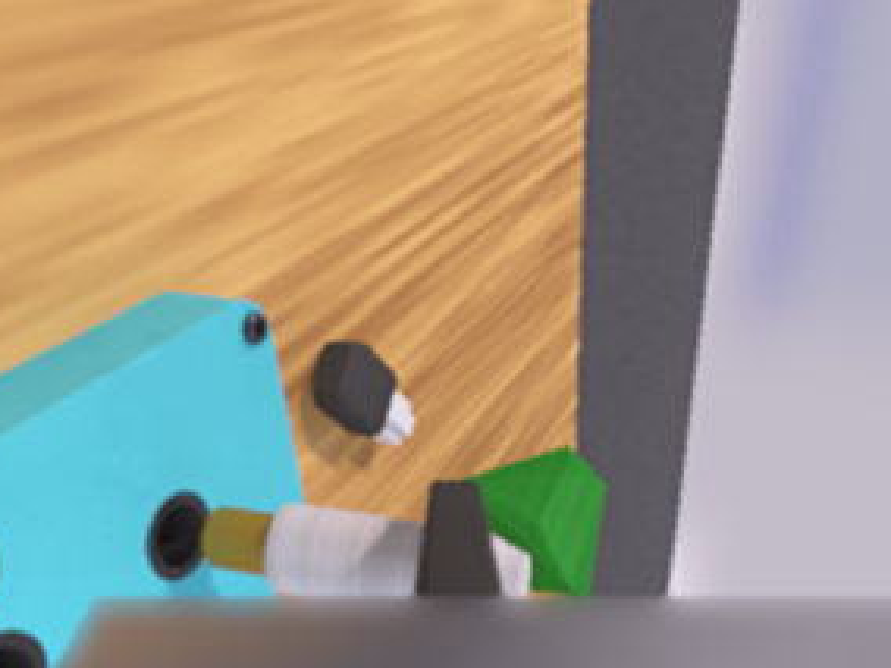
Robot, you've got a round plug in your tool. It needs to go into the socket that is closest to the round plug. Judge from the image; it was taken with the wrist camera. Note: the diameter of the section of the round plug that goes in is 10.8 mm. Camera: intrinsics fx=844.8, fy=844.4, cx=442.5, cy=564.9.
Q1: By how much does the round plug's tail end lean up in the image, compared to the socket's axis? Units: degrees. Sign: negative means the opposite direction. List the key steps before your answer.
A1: Tip at [210, 535]
50 mm back along its center line: [495, 582]
If it were straight, that would be at [477, 604]
The difference has a component of 27.2 px up in the image
At about 6.54 px/mm, that's 27.2 / 6.54 = 4.2 mm
Its tail end leans asin(4.2 / 50) = 5° that way, so its tip points down in the image
Final answer: 5
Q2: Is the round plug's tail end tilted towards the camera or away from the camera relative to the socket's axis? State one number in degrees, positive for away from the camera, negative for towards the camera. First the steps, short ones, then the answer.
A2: If it were straight, the round plug would be seen about 52° from end-on
It's seen about 61° from end-on
Its tail end leans 61 - 52 = 9° away from the camera, so its tip points towards the camera
Final answer: 9
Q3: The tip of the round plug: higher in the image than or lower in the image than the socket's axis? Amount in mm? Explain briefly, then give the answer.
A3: Tip at [210, 535], socket at [180, 536]
Gap along the axis ≈ 4.6 mm
Pushed straight in, it lands at [190, 529]
Its miss has a component of 8.6 px up in the image
Scale that way ≈ 5.81 px/mm
Offset = 8.6 / 5.81 = 1.5 mm
Final answer: 1.5 mm higher
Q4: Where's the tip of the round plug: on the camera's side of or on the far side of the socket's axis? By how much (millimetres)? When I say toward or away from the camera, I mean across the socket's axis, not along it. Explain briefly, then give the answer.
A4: Tip at [210, 535], socket at [180, 536]
Gap along the axis ≈ 4.6 mm
Pushed straight in, it lands at [190, 529]
Its miss has a component of 7.6 px away from the camera
Scale that way ≈ 3.86 px/mm
Offset = 7.6 / 3.86 = 2.0 mm
Final answer: 2.0 mm to the far side
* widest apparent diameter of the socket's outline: 65 px
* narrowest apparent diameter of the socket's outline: 44 px
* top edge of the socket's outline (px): [189, 504]
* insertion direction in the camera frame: [-0.90, -0.22, 0.38]
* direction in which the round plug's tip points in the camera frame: [-0.96, -0.16, 0.23]
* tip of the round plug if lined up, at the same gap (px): [201, 541]
